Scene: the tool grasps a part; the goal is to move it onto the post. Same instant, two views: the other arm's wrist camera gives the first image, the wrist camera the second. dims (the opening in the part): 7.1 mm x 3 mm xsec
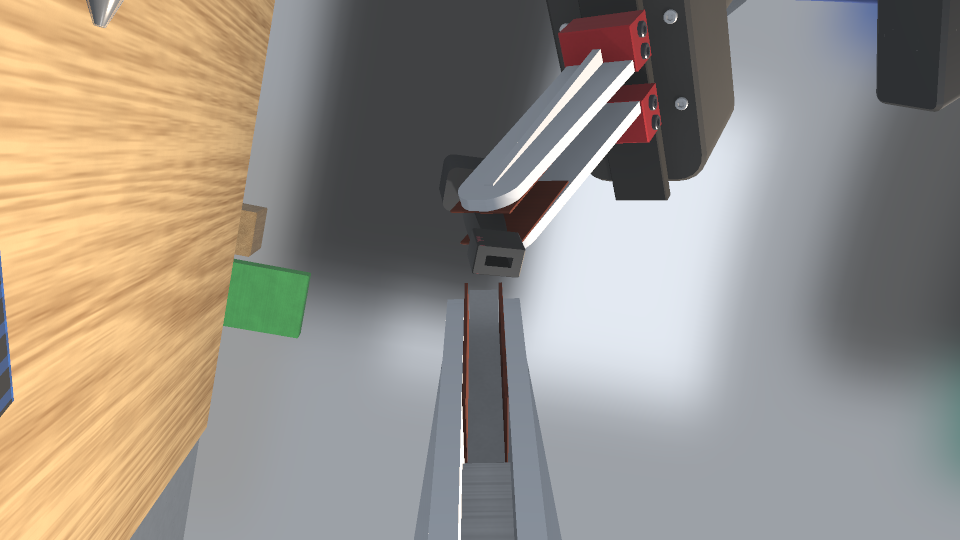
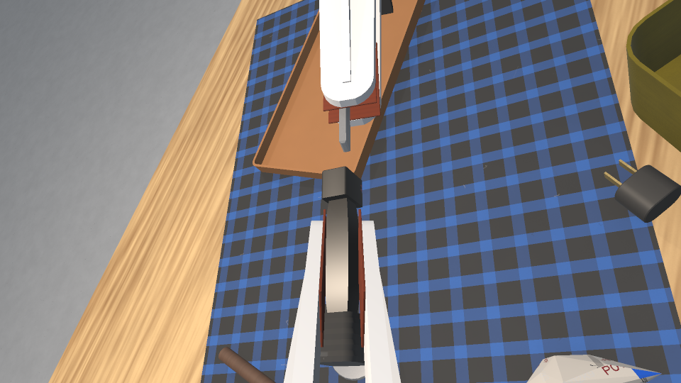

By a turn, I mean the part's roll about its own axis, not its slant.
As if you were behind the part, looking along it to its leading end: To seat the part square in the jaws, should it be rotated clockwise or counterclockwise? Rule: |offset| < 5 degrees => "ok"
Clockwise
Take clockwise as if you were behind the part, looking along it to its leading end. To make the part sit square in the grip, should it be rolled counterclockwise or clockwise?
Clockwise
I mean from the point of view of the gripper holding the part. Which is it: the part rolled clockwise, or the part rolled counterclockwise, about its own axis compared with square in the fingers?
Counterclockwise
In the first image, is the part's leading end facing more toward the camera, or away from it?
Toward
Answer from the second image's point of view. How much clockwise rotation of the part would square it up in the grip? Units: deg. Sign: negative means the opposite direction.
+26
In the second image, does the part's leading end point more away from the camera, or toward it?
Away
